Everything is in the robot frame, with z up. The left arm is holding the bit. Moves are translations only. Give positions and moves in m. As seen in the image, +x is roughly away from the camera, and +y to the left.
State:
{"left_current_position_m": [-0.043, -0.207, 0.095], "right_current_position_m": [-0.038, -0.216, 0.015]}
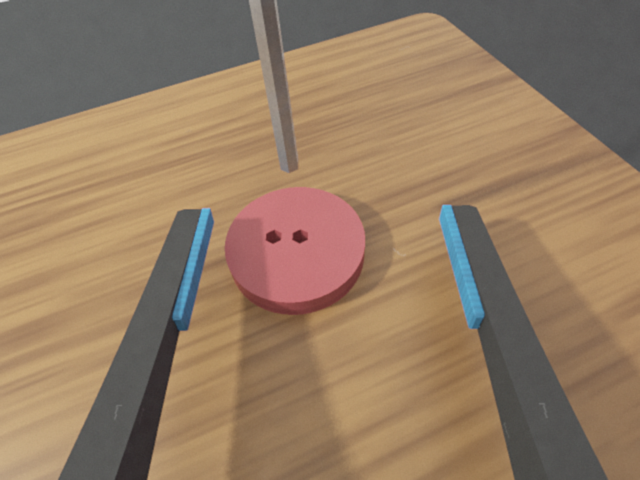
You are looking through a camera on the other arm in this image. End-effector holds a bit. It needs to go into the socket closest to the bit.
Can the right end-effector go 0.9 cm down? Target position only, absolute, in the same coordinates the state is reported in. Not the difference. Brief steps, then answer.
Now at [-0.038, -0.216, 0.015]
Move by [0.000, 0.000, -0.009]
x: -0.038 + 0.000 = -0.038
y: -0.216 + 0.000 = -0.216
z: 0.015 - 0.009 = 0.006
So: [-0.038, -0.216, 0.006]
